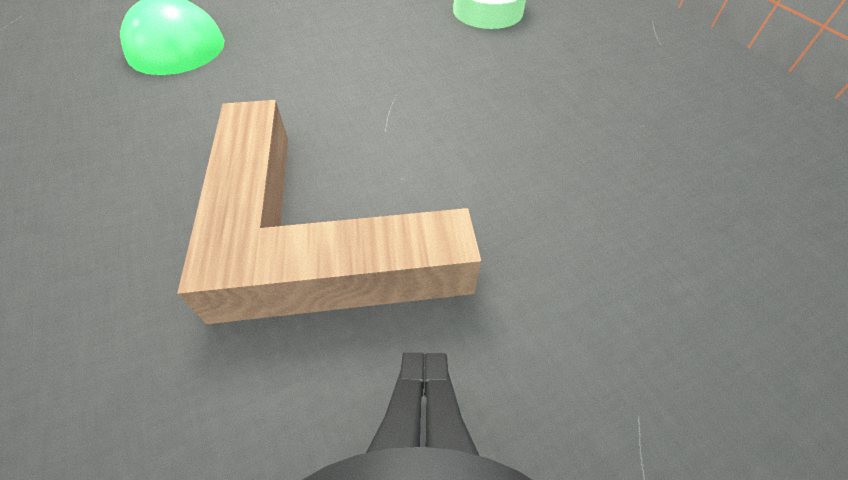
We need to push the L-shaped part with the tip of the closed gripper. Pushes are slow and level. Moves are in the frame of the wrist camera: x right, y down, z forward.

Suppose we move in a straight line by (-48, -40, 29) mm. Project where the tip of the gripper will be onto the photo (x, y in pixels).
(317, 253)

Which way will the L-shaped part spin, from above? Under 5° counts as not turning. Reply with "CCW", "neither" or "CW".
neither
